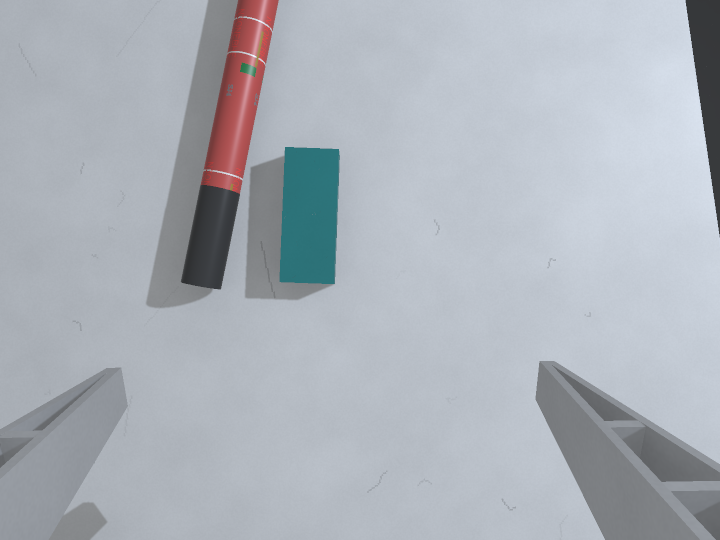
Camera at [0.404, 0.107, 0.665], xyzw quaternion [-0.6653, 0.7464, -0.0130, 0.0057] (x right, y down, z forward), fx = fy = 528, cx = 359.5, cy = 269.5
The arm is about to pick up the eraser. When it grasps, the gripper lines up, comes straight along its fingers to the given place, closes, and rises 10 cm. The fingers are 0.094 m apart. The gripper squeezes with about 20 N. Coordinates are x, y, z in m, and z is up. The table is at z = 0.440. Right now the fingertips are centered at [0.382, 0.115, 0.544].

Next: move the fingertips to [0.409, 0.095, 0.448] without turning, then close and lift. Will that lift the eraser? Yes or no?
No

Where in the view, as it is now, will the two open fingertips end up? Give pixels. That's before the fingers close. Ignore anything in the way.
[268, 269] and [496, 266]

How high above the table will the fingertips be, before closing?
0.008 m
